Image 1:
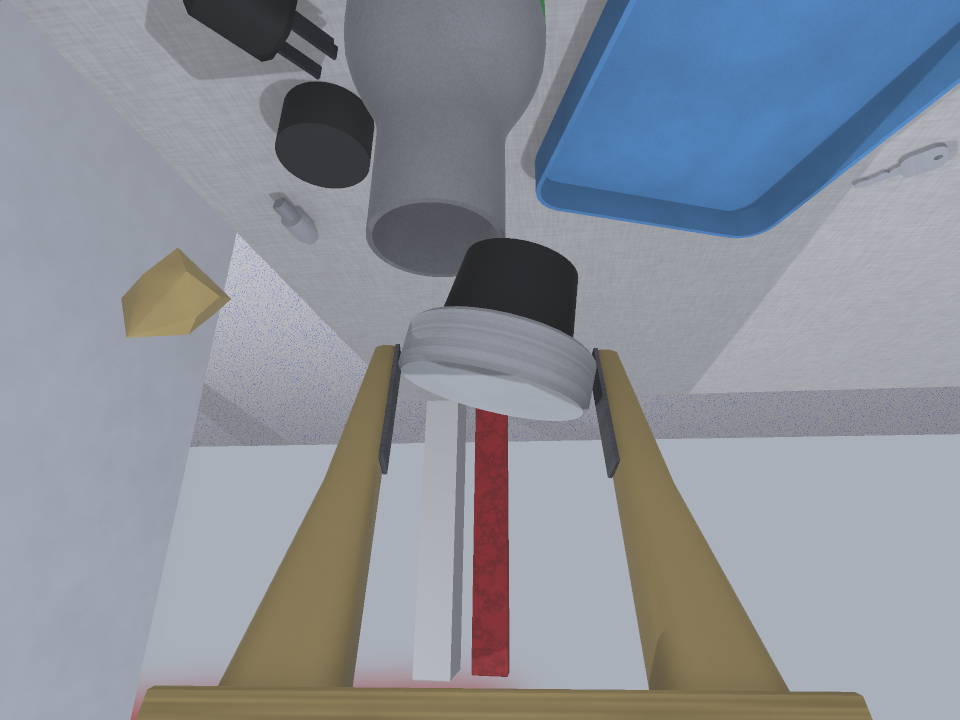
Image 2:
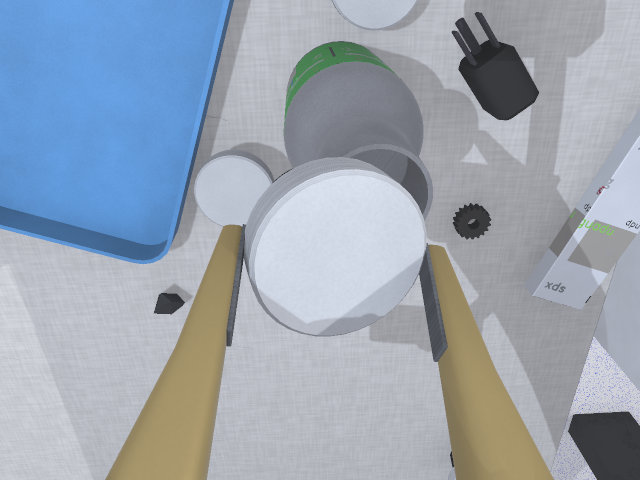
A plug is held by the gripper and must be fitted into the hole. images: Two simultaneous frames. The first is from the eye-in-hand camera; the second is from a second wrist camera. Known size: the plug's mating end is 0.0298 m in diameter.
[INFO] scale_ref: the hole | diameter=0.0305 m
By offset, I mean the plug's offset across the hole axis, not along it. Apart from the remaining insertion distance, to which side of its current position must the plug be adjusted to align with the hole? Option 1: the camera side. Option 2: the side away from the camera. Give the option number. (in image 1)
2
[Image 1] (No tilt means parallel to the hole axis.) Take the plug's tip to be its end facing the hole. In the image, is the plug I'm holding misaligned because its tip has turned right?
Yes
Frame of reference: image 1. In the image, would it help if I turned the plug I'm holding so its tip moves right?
No
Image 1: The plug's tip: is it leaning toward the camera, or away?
toward
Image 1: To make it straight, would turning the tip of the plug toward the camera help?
No
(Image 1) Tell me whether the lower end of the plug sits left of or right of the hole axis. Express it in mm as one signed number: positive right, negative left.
20.2
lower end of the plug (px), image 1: (521, 269)
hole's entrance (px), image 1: (436, 242)
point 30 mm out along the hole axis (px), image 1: (430, 358)
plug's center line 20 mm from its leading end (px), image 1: (501, 348)
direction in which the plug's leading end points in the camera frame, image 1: [0.24, -0.93, 0.29]
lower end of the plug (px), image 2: (308, 211)
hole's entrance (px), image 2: (376, 199)
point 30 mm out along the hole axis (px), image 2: (395, 249)
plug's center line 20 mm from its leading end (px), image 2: (329, 241)
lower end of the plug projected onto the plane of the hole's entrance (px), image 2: (307, 199)
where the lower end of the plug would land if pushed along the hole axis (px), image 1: (520, 238)
